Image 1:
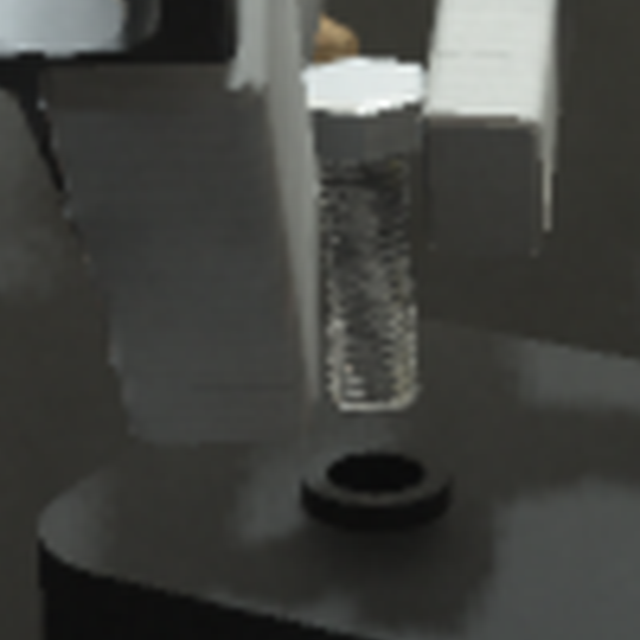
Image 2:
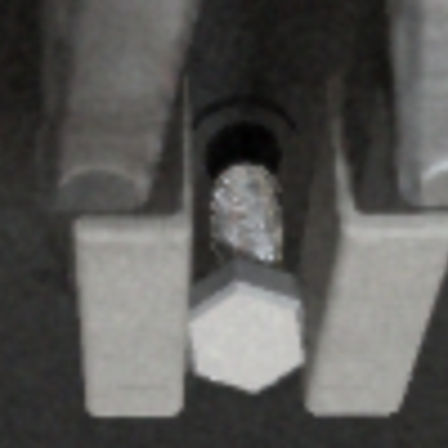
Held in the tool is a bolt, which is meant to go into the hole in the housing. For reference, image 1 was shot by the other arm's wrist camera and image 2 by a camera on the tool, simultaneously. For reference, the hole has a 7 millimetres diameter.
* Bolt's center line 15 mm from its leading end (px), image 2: [246, 288]
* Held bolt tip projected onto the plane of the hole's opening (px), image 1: [374, 474]
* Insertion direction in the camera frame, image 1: [-0.03, 0.91, 0.42]
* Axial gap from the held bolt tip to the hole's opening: 6 mm
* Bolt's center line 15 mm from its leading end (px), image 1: [363, 189]
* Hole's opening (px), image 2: [242, 156]
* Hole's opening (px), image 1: [375, 473]
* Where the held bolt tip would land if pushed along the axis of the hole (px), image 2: [242, 159]
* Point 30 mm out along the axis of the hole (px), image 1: [378, 53]
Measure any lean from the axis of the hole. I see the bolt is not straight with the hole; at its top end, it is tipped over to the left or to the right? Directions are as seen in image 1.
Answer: It is tipped to the left.
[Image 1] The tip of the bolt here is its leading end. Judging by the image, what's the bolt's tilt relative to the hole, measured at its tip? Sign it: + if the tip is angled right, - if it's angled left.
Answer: 3°
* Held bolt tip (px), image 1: [375, 397]
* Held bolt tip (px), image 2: [246, 192]
